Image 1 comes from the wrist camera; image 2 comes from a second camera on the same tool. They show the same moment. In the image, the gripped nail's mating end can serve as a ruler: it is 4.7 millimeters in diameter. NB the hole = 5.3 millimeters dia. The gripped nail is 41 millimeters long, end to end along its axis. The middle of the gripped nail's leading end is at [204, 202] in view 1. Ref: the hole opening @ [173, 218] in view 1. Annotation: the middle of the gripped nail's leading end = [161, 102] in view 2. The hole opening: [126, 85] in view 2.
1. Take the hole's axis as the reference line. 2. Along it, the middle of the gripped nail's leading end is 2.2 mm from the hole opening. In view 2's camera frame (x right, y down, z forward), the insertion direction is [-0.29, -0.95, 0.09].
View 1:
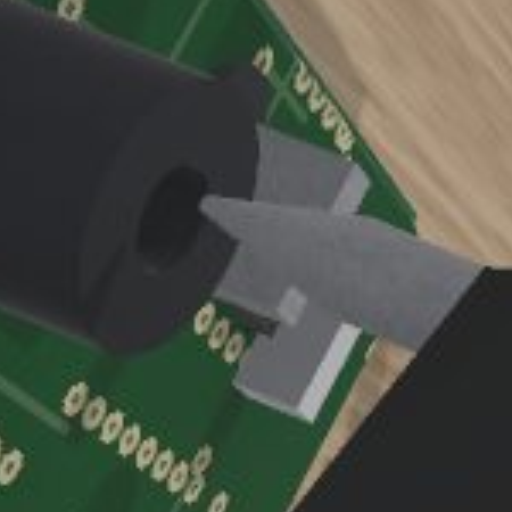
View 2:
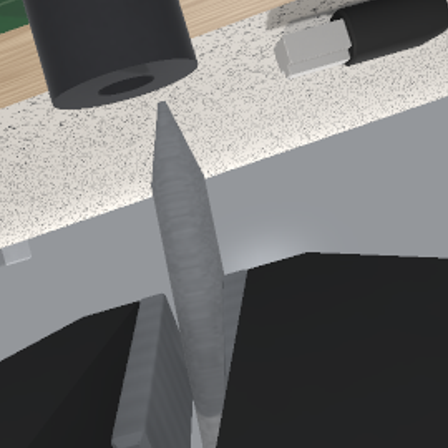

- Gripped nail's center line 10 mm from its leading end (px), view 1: [413, 294]
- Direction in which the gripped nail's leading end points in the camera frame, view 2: [-0.20, -0.98, 0.08]

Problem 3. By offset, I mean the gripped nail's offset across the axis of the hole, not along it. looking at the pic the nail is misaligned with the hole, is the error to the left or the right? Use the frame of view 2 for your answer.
to the right

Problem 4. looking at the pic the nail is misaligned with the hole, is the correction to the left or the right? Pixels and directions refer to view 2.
to the left
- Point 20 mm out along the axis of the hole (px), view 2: [191, 307]

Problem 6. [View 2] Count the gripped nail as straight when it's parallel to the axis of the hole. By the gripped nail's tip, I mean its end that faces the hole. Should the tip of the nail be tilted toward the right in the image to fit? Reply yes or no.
no

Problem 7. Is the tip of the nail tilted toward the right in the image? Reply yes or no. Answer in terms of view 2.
yes
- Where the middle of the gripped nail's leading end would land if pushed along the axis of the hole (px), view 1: [158, 184]

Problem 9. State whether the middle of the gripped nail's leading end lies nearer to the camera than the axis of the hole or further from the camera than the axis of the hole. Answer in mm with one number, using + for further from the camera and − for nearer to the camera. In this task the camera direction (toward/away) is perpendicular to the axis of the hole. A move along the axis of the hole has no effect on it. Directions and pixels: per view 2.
0.1
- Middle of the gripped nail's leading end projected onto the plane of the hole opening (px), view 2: [154, 77]

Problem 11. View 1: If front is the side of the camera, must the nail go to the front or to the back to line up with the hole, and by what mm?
To the back, 2.3 mm.

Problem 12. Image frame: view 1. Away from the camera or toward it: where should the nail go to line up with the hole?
Away from it
